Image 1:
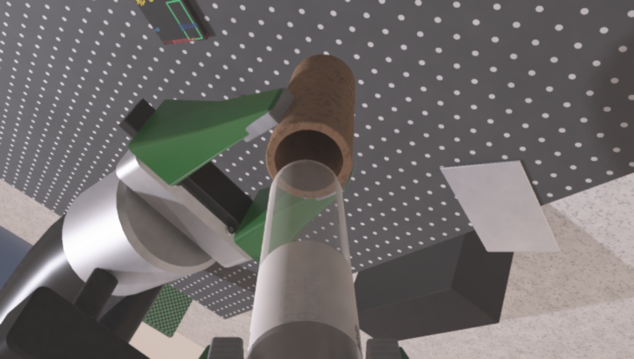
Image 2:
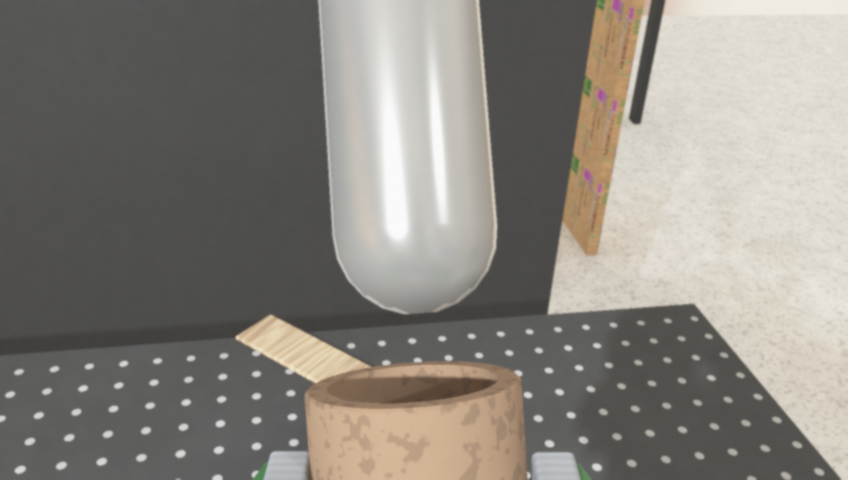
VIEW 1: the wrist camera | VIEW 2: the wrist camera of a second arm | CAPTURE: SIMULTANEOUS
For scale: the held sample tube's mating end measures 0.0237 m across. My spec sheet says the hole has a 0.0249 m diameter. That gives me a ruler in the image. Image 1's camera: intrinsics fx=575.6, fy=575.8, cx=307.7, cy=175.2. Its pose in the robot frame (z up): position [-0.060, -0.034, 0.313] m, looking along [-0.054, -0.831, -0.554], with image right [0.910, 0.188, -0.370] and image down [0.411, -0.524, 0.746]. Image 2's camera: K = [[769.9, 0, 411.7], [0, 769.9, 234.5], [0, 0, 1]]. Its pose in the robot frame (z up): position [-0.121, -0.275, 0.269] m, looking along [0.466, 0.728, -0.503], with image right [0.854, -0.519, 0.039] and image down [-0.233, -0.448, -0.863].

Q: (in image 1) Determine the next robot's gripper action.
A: Tilt the held sample tube's tail end 4 deg left and 5 deg away from the camera, pivoting on its tip. Move the held sample tube 2.5 mm toward the camera. Then push it straight in.
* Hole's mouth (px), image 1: (308, 161)
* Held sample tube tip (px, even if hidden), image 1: (306, 181)
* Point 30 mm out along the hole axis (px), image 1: (300, 204)
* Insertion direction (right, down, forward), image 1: [0.09, -0.47, 0.88]
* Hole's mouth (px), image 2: (412, 382)
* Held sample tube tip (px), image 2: (420, 312)
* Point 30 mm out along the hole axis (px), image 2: (398, 176)
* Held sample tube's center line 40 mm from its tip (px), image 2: (401, 41)
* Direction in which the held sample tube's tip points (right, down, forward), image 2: [0.07, 0.99, -0.09]
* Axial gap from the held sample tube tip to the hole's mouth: 10.2 mm
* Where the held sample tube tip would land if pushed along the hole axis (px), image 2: (425, 383)
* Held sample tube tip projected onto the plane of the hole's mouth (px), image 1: (308, 167)

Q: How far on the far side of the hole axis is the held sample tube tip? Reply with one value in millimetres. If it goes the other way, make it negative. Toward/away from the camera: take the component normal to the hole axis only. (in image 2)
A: -1.7

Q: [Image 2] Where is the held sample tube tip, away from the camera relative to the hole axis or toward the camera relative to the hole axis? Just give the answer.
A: Toward
